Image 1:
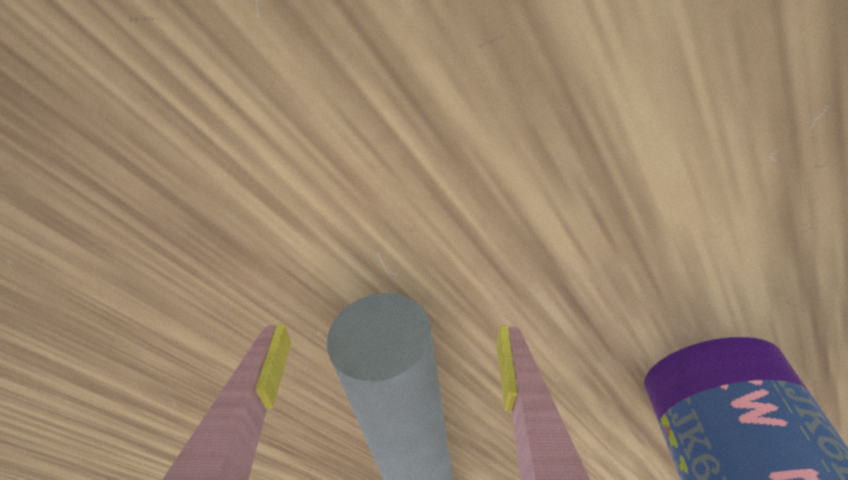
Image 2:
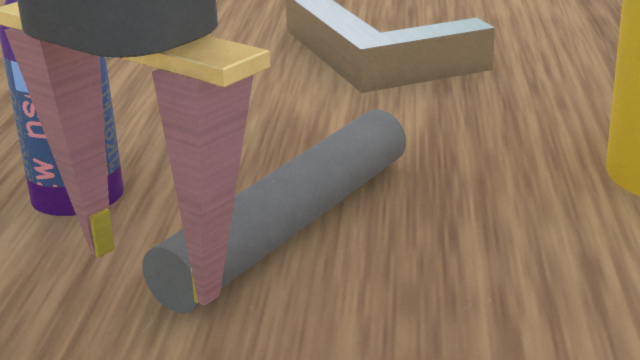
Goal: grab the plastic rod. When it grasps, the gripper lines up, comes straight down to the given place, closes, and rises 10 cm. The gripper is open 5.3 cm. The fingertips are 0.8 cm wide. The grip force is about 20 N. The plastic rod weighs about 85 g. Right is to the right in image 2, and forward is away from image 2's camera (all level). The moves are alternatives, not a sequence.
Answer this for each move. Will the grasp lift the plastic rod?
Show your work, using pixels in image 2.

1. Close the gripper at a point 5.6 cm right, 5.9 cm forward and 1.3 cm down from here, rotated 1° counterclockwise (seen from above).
Open fingertips: [258, 208] and [354, 241]
Their height above the table: 0.4 cm
Way in: clear.
The fingers overlap it by 2.4 cm from their tips.
Width at the pads: 2.7 cm
Once gripped, the pads press on it head-on.
Weight: about 85 g
Center of mass: [289, 198], 0.1 cm horizontally from the middle of where it's gripped
The pads can hold that.
Answer: Yes.

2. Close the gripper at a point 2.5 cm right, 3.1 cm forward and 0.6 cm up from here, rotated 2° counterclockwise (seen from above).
Open fingertips: [176, 203] and [275, 237]
Their height above the table: 2.3 cm
Way in: clear.
The fingers overlap it by 0.5 cm from their tips.
They meet a corner or a slope.
That's too steep for friction to hold.
Answer: No.
